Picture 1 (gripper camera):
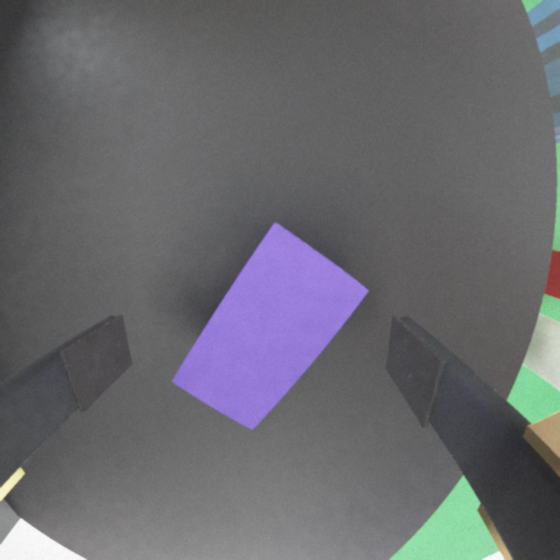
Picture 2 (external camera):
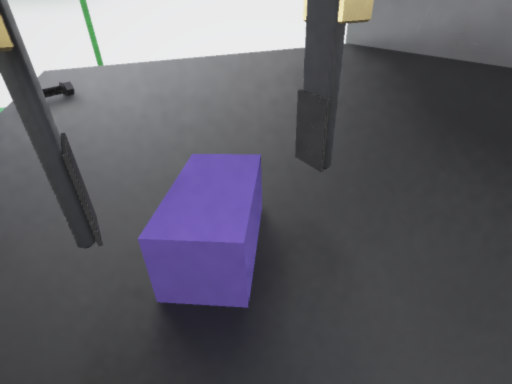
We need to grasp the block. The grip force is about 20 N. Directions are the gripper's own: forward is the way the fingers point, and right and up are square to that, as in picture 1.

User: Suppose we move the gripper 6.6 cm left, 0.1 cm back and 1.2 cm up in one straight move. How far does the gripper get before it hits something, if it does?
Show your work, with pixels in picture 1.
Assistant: Path of the gripper's tip: (250, 346) to (101, 313)
Height above the table: 2.9 cm to 3.0 cm
After 1.9 cm, a finger hits the block at (349, 314).
Answer: About 1.9 cm

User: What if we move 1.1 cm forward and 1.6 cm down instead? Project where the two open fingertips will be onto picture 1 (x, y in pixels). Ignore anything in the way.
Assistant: (145, 361) and (376, 365)

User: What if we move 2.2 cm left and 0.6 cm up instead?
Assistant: (88, 323) and (335, 330)
